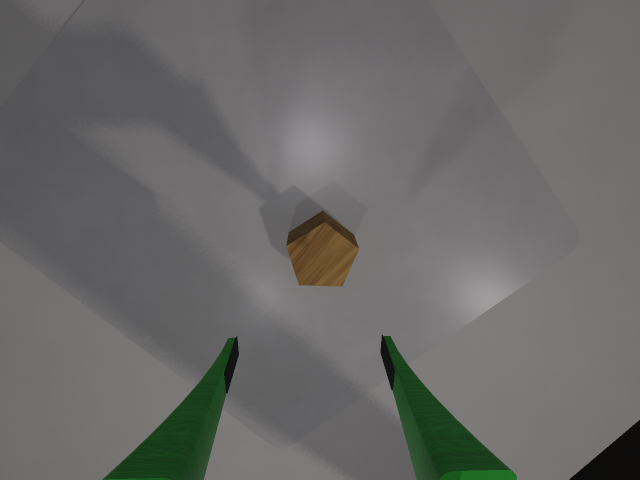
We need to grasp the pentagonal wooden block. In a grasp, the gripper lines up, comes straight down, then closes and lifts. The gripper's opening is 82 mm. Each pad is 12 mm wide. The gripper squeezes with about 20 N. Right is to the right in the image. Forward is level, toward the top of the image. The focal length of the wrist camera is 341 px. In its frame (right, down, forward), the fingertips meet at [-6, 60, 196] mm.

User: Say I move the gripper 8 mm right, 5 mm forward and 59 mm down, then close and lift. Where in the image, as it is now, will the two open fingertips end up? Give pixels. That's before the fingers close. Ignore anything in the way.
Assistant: [264, 287] and [375, 287]

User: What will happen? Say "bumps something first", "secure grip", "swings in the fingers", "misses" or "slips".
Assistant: misses
